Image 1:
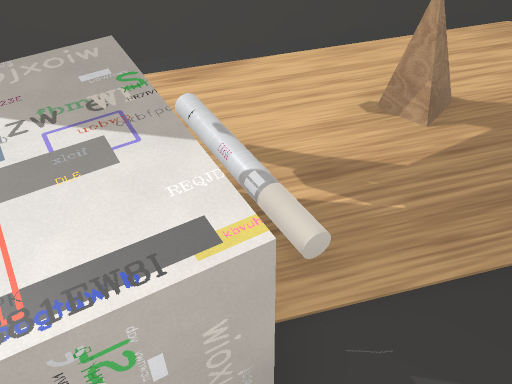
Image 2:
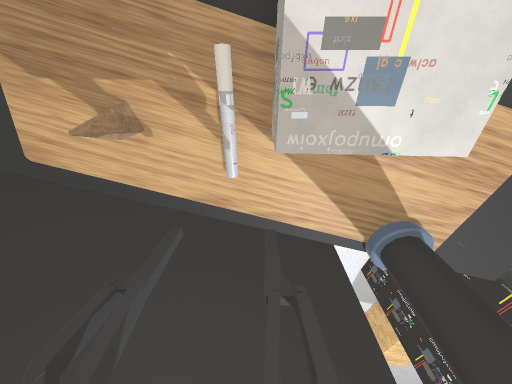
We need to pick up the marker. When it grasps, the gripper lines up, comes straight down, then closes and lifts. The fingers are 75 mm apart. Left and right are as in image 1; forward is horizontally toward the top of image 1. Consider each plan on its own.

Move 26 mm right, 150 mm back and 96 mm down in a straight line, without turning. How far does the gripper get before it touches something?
About 81 mm

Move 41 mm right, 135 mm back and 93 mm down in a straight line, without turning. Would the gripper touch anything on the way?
Yes

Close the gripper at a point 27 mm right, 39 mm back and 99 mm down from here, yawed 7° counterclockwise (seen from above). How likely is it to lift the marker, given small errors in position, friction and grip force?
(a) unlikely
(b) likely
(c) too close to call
c

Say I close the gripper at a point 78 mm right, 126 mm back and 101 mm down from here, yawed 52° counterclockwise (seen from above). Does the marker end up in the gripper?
No.

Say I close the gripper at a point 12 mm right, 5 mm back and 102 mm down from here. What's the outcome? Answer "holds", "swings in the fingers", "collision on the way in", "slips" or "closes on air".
holds

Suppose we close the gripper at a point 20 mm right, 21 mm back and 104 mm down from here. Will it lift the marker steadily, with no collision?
Yes.

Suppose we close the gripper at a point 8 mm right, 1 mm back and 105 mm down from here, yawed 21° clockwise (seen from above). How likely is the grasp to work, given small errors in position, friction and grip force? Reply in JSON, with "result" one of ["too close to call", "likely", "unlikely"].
{"result": "unlikely"}

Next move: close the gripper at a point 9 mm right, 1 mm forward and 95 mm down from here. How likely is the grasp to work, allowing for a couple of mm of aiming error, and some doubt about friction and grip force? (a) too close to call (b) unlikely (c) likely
b

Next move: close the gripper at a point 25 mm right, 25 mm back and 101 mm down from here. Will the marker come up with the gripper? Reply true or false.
true

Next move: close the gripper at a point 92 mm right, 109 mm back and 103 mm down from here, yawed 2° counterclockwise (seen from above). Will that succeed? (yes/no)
yes
